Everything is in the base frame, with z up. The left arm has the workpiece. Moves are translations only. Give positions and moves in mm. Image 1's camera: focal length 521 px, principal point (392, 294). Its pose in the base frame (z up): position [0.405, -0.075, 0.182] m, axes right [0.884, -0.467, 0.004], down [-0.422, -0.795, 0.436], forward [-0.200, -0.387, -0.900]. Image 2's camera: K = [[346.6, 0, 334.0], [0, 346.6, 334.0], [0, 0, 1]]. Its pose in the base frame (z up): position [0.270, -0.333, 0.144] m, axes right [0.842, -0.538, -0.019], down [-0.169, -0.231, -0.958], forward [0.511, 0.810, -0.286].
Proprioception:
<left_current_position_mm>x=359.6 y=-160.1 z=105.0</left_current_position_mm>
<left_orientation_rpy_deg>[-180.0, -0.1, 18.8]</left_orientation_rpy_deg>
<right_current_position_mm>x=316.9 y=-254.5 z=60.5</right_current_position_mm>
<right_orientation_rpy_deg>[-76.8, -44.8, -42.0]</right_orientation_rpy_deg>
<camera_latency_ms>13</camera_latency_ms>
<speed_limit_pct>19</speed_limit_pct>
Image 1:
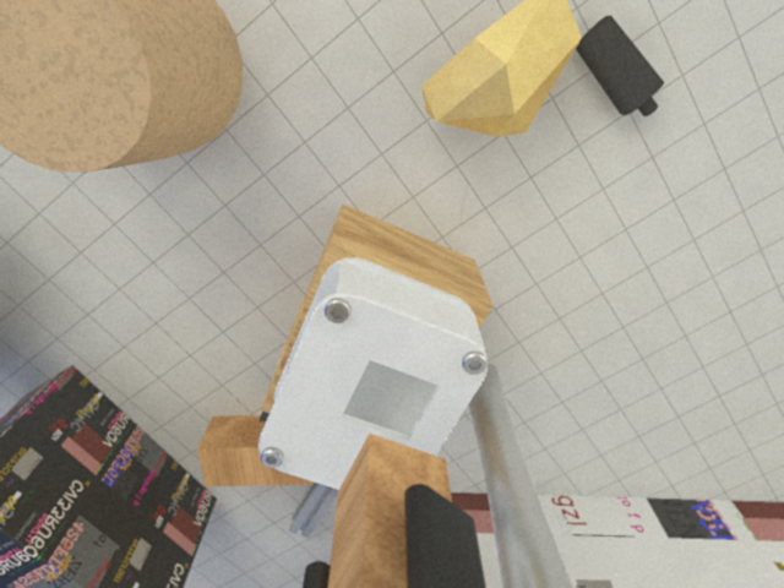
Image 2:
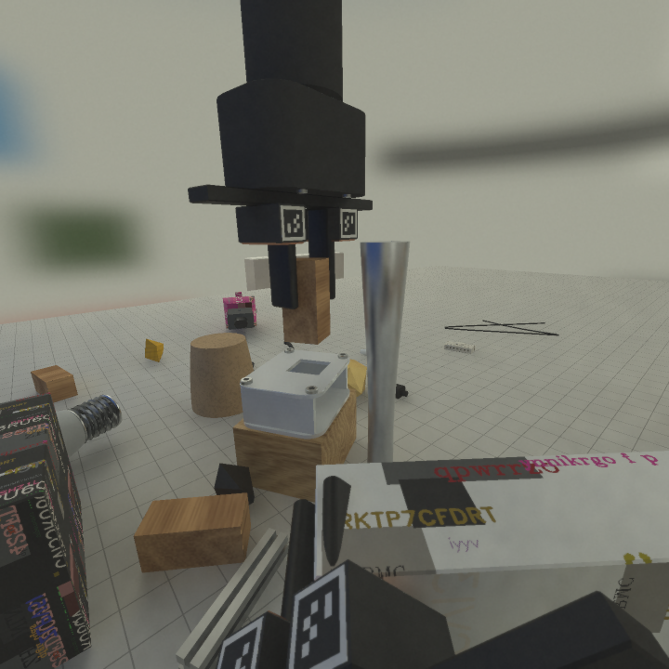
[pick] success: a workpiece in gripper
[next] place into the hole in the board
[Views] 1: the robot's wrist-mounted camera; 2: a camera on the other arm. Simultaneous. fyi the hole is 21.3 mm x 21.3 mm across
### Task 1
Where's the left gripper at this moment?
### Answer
x=359.6 y=-160.1 z=105.0
